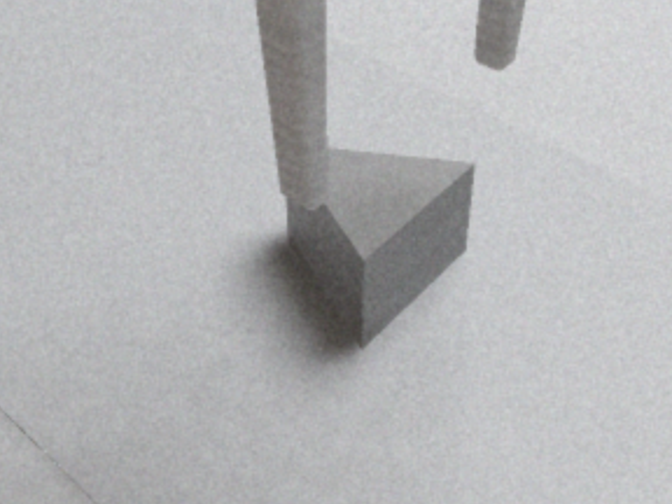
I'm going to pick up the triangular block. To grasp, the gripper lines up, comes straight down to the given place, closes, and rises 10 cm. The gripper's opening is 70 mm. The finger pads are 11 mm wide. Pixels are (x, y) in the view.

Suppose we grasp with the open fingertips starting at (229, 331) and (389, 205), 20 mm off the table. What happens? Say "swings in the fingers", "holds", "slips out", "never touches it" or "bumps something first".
bumps something first
